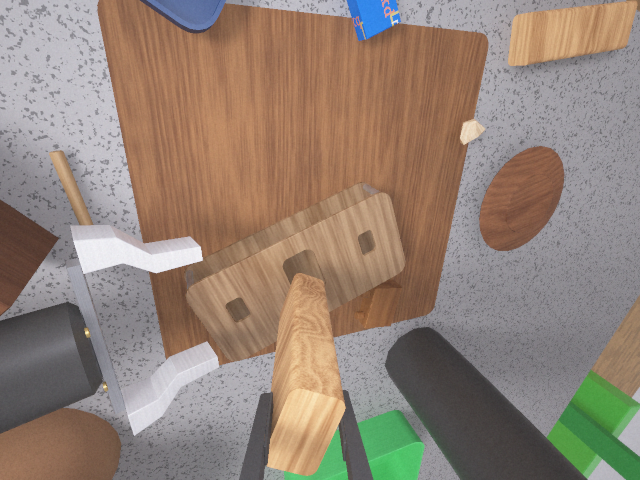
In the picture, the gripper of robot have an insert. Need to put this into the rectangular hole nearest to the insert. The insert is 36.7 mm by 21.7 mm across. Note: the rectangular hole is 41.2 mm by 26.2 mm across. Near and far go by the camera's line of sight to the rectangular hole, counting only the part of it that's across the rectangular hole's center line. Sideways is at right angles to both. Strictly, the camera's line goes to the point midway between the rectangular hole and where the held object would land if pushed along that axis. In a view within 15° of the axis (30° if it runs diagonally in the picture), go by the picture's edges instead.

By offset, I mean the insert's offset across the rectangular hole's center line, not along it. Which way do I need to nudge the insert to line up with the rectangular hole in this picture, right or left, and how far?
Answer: Right, 11.4 mm
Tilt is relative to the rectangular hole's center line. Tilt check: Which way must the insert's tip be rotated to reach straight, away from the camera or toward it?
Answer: The tip must be rotated 17° toward the camera.
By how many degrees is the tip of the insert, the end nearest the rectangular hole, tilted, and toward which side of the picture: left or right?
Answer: 12° to the right
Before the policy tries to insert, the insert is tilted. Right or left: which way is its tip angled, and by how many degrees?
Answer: Right, 12 degrees
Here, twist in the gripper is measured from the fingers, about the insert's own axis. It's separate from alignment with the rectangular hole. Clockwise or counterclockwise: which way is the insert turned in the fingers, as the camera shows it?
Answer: clockwise
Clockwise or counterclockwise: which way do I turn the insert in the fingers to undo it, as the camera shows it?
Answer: counterclockwise
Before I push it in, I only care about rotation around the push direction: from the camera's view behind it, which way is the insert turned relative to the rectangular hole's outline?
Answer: Clockwise
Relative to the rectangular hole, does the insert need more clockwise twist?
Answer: No.
